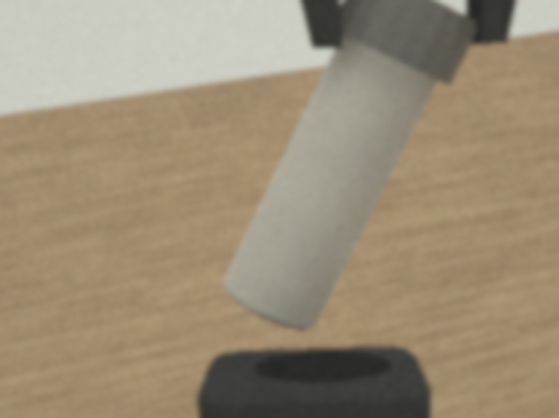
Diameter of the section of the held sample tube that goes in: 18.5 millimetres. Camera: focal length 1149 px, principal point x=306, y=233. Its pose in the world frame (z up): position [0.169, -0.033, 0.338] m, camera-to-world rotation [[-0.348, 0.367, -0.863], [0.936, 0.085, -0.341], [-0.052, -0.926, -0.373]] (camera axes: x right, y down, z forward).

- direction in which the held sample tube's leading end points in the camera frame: [-0.43, 0.88, 0.18]
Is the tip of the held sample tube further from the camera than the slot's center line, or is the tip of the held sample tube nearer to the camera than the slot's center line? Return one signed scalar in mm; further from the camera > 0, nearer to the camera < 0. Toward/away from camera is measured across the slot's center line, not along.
26.1
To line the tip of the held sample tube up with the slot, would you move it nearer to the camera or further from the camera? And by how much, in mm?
26.1 mm nearer
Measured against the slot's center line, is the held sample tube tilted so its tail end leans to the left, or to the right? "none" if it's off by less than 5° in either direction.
right
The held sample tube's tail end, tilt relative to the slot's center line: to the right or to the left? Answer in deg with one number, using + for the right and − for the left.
27
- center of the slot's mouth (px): x=322, y=365
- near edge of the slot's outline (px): x=325, y=382
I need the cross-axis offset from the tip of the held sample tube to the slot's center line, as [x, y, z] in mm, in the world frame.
[19.9, 17.9, 6.7]
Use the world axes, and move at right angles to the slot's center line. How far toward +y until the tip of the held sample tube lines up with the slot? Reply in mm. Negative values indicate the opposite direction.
17.9
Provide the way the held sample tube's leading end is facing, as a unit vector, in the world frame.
[0.32, -0.39, -0.86]
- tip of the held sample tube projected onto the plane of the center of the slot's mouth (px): x=268, y=334
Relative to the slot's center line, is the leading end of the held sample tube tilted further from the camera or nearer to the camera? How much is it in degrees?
6° further
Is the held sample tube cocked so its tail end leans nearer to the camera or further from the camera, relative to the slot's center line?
nearer
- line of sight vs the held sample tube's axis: 76°
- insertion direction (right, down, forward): [0.03, 0.99, 0.11]
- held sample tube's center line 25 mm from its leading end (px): x=328, y=183
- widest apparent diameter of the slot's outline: 139 px
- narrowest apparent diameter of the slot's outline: 31 px
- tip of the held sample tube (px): x=267, y=307
